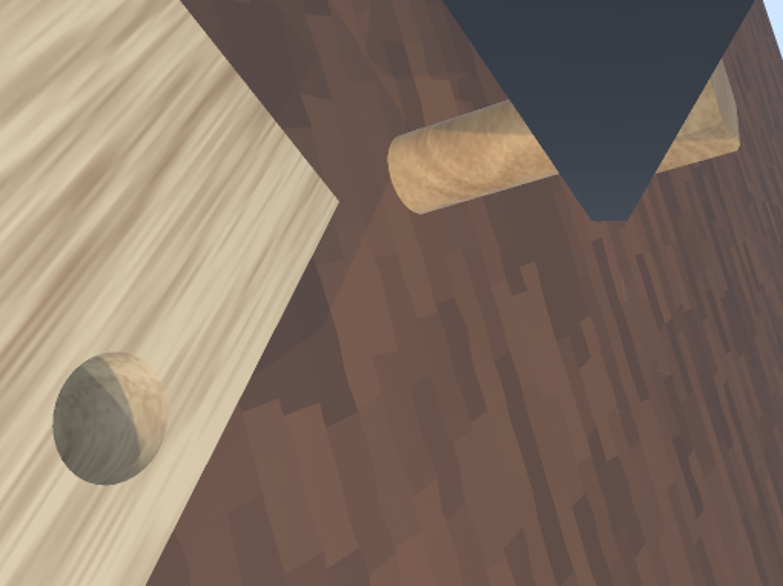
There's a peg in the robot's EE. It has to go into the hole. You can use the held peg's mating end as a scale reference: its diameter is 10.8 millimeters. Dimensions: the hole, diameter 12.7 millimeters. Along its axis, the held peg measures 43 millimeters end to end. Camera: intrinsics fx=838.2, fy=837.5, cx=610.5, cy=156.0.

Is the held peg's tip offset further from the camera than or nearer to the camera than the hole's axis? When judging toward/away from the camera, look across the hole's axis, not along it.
further

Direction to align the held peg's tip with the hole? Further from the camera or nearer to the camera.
nearer

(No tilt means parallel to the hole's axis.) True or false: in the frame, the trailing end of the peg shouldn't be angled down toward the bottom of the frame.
False

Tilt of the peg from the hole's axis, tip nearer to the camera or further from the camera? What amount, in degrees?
nearer, 1 deg

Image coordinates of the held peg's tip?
[412, 174]

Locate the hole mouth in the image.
[114, 416]

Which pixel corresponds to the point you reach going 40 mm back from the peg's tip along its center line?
[699, 85]

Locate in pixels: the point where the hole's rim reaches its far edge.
[166, 397]

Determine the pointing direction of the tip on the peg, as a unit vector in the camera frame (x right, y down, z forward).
[-0.92, 0.27, 0.29]

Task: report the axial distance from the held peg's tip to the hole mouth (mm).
18 mm

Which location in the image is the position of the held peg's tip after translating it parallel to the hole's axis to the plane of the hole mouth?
[303, 203]

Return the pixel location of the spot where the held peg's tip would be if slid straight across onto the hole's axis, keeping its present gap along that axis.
[257, 390]

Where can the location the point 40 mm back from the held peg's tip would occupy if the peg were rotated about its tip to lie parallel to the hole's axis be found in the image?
[701, 97]
